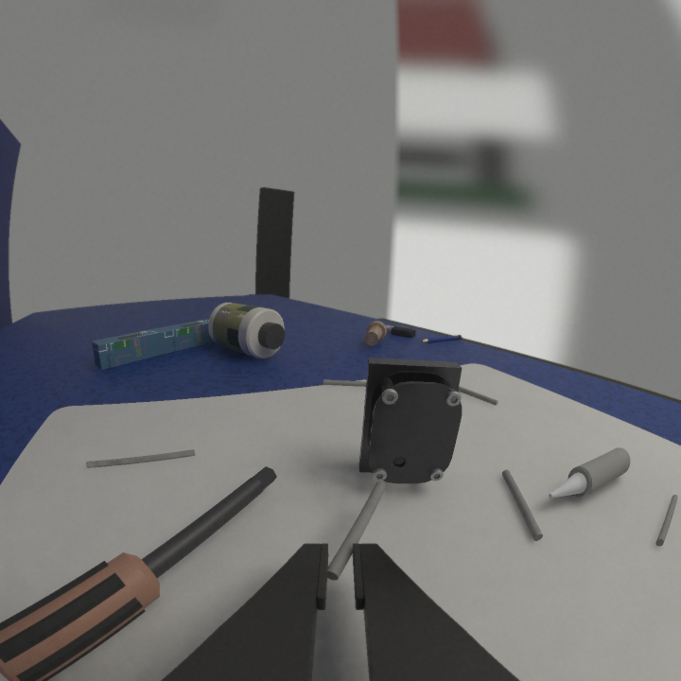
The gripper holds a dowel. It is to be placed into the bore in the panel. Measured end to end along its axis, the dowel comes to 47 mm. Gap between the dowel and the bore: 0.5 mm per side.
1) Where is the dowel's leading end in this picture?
(380, 485)
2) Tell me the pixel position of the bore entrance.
(399, 462)
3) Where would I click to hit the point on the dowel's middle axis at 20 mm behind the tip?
(364, 518)
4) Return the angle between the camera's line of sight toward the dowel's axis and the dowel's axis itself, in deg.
39°
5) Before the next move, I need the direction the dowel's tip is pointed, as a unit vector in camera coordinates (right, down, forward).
[0.38, -0.16, 0.91]
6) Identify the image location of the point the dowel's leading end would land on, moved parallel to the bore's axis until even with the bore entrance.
(378, 465)
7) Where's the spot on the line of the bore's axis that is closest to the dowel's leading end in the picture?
(403, 482)
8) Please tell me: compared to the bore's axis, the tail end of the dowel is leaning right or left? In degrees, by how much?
left, 19°
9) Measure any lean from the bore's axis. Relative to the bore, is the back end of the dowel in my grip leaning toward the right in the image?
No
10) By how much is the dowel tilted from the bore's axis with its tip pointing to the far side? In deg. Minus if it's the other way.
7
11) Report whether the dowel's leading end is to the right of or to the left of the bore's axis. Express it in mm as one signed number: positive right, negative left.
-9
